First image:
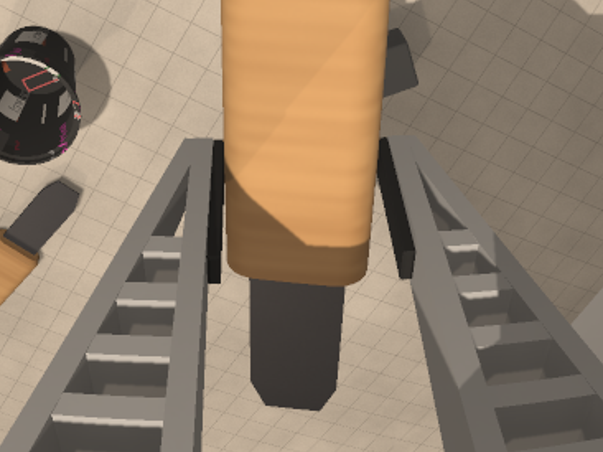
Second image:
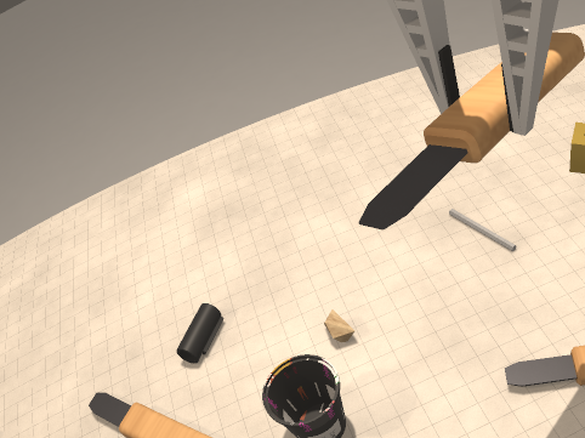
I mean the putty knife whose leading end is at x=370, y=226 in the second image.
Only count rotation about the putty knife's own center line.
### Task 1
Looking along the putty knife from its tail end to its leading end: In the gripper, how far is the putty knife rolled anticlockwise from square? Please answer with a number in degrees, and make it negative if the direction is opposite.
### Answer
-10
